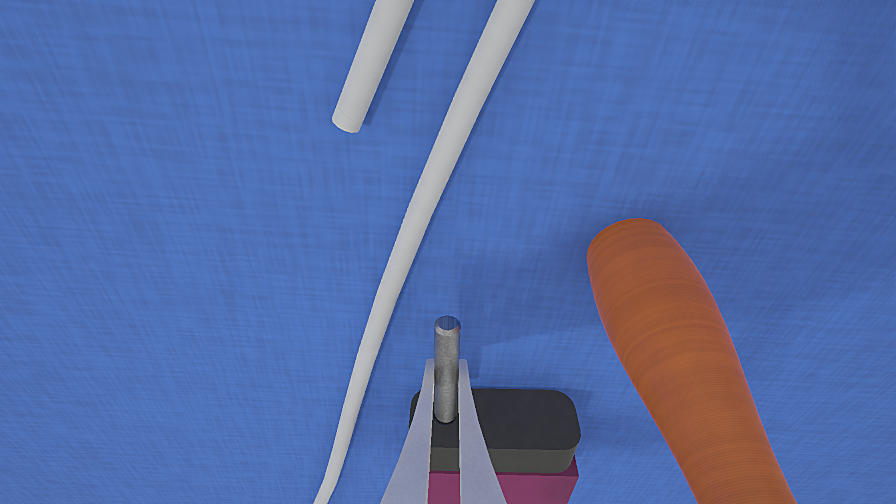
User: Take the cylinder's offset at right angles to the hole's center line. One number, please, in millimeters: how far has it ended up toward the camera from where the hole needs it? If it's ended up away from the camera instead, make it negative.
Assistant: +4.8 mm
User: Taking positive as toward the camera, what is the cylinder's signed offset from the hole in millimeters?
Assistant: +4.8 mm
